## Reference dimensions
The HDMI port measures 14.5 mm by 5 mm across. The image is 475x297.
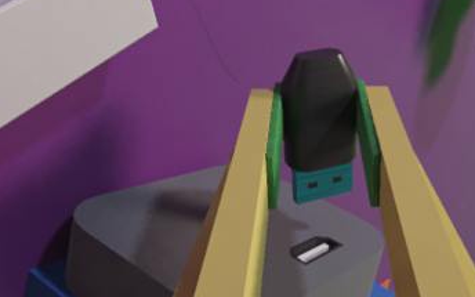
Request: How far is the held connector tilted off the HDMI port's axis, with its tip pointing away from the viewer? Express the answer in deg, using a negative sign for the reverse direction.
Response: +10

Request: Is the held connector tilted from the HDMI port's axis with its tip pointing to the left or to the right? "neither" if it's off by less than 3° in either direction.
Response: Right

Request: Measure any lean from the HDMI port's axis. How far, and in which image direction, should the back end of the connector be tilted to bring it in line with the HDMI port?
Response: 13° to the right

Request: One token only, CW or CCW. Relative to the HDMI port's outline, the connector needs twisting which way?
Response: CCW

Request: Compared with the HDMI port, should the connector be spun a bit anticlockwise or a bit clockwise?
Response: anticlockwise

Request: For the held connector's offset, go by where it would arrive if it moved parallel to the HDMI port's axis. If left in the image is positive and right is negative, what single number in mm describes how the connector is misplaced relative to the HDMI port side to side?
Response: +2 mm

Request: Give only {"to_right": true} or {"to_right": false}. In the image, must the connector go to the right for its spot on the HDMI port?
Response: {"to_right": true}

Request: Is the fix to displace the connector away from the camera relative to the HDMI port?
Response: No

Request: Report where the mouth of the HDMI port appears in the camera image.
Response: (314, 248)

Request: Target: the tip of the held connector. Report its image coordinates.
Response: (321, 194)

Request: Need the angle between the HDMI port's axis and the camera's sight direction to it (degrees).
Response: 63°

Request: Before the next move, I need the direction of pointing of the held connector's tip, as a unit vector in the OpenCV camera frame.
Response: [0.02, 0.92, 0.40]

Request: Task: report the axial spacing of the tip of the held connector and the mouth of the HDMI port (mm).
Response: 12 mm

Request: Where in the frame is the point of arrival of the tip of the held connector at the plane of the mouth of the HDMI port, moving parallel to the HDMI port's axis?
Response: (310, 238)

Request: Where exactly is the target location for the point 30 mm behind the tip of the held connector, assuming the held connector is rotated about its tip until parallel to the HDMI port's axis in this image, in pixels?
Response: (352, 70)
